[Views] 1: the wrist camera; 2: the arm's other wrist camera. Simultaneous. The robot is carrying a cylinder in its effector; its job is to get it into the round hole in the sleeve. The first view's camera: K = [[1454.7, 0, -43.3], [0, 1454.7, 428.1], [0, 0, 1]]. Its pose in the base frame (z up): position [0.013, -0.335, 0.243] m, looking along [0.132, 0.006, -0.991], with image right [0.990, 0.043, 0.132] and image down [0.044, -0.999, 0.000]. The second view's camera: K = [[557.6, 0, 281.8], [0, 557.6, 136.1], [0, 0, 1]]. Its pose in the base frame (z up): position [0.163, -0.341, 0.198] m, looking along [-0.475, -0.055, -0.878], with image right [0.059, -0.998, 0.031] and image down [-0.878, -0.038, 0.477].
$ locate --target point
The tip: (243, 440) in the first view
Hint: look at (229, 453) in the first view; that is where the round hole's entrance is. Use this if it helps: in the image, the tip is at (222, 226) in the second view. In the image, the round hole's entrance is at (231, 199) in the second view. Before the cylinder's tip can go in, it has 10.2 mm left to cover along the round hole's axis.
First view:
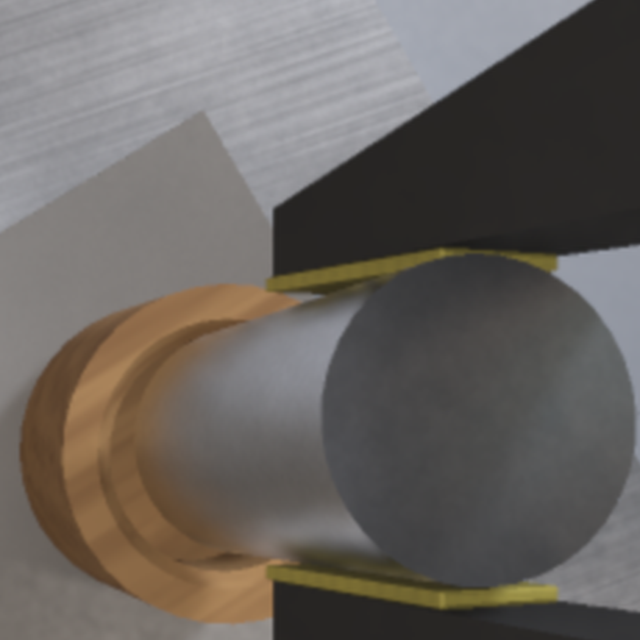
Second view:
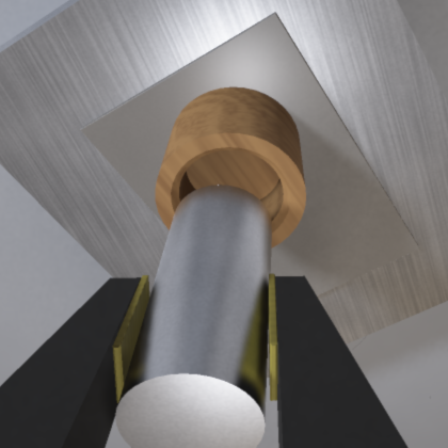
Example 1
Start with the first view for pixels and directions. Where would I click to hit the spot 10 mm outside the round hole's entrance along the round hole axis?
(256, 455)
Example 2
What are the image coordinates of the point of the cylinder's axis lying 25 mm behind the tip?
(324, 433)
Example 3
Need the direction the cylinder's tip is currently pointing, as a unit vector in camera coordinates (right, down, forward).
[-0.13, 0.04, 0.99]
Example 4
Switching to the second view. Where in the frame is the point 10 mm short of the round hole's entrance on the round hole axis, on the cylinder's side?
(229, 220)
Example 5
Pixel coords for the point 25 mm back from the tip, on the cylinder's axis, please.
(212, 292)
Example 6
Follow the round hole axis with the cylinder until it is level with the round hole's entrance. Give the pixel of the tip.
(225, 204)
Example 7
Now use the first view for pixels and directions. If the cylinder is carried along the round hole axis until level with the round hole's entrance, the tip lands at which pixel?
(216, 440)
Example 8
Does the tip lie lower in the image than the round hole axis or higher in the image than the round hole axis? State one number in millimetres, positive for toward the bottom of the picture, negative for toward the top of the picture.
-1.7
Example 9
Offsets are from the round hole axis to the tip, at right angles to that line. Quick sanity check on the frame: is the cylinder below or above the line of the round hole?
Above
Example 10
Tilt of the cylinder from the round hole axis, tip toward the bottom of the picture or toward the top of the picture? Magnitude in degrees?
2.2° down
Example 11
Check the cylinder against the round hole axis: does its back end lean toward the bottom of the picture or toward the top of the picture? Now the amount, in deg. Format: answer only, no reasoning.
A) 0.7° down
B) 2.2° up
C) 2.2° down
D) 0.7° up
B
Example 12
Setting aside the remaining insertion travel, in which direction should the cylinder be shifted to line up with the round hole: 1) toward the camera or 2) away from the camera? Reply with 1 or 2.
2
